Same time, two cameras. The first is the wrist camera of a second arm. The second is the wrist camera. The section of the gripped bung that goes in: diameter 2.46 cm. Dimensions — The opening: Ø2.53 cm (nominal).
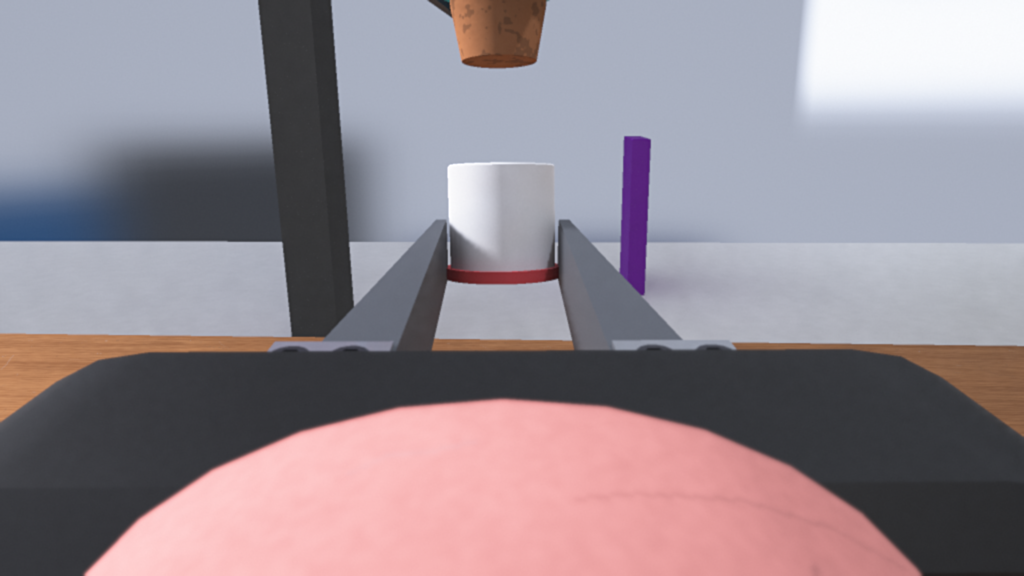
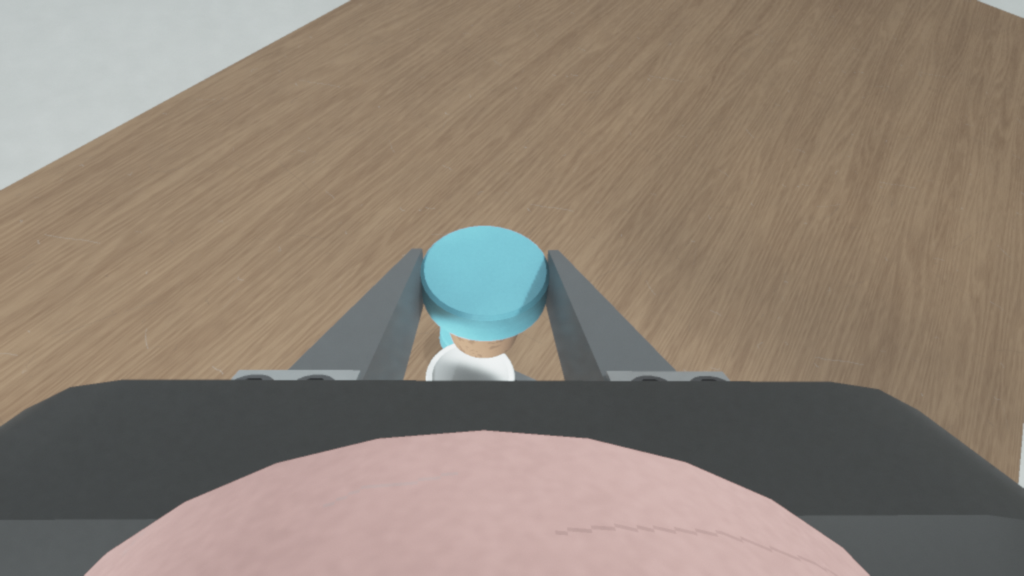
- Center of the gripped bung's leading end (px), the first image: (499, 61)
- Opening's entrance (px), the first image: (501, 165)
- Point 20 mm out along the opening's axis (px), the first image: (500, 89)
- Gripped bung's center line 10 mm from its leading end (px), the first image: (498, 21)
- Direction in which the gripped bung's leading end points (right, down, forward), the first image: [0.01, 0.99, 0.15]
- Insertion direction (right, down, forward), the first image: [0.01, 0.99, 0.14]
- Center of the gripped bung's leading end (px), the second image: (483, 331)
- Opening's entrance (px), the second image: (470, 375)
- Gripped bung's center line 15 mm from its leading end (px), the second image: (484, 298)
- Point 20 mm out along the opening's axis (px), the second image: (469, 338)
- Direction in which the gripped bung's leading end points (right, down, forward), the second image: [-0.05, 0.66, 0.75]
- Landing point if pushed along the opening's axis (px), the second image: (483, 381)
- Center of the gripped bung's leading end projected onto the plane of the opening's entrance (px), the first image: (500, 164)

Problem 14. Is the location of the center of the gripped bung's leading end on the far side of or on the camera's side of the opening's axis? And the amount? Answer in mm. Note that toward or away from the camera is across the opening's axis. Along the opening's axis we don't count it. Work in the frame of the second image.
2 mm to the camera's side

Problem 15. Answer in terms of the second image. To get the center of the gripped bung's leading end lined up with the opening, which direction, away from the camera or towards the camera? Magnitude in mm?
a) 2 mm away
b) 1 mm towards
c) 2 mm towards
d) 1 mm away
a

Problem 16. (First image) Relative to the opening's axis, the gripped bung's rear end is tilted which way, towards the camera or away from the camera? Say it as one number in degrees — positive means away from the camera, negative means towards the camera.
-0.8

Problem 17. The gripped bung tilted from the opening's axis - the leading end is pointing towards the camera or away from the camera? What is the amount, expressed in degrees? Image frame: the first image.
0.8 degrees away
